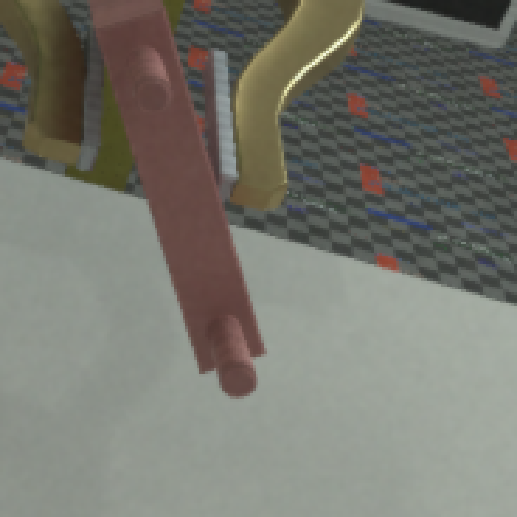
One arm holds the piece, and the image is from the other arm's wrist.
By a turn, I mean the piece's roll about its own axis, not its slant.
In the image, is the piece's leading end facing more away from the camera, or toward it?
Toward
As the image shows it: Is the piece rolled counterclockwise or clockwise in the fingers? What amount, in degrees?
32 degrees counterclockwise
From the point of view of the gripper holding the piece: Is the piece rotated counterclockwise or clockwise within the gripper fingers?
Clockwise
